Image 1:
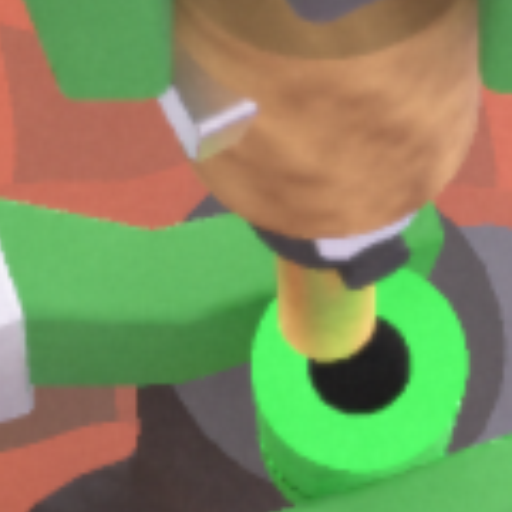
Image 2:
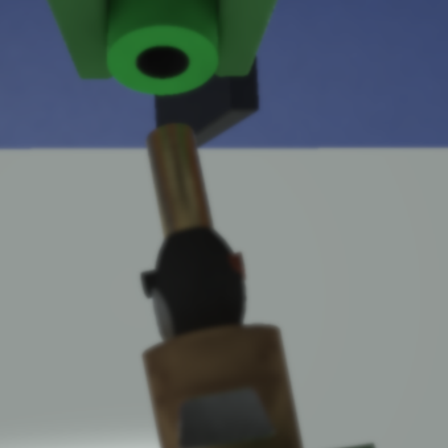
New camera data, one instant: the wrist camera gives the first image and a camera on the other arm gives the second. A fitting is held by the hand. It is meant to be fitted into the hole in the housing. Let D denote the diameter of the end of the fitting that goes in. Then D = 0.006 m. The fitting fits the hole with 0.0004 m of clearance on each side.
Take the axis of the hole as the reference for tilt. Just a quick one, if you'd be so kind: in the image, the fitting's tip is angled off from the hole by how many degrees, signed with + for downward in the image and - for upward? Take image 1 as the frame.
+10.4°

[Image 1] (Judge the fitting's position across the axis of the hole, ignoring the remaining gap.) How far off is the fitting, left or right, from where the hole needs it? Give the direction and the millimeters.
2 mm left

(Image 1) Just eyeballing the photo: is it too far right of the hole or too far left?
It's too far left.

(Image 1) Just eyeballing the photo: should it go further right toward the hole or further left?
It should go further right.
